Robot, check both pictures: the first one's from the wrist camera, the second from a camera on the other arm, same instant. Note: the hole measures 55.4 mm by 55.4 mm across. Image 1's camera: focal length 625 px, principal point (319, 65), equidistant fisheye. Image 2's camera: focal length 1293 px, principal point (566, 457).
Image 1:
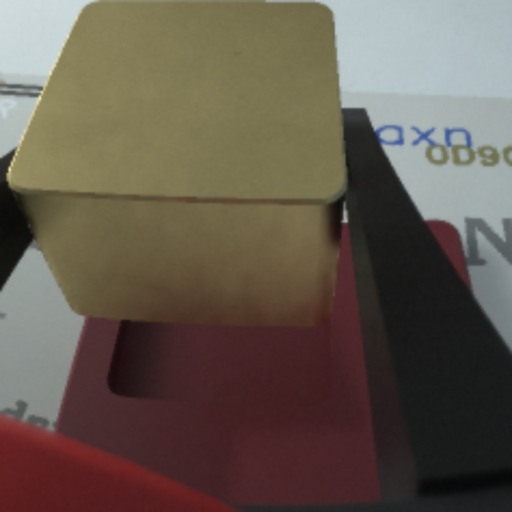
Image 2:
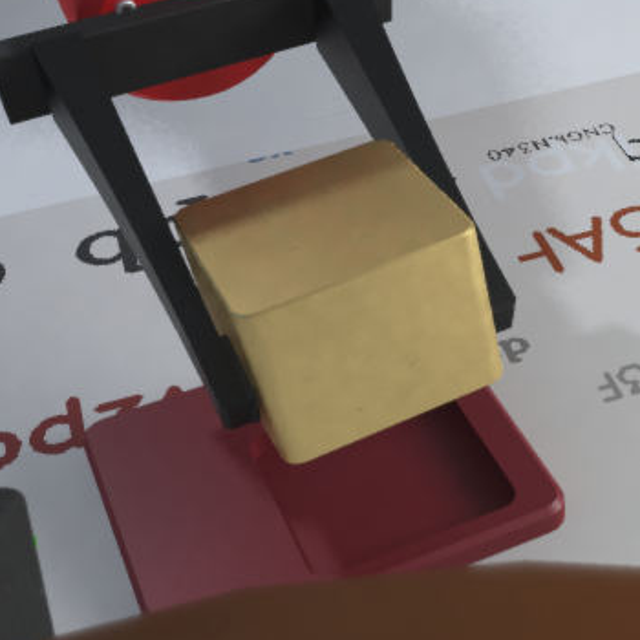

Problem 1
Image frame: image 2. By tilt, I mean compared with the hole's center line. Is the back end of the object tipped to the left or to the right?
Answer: left
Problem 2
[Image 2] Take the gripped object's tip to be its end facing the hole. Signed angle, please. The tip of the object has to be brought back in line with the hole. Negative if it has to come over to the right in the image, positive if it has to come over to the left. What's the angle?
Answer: 4°
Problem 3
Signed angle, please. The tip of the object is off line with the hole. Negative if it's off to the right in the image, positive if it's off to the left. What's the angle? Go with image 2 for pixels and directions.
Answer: -4°
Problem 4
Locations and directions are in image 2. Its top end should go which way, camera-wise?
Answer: Toward the camera.
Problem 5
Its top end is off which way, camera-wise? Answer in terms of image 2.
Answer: Away from the camera.
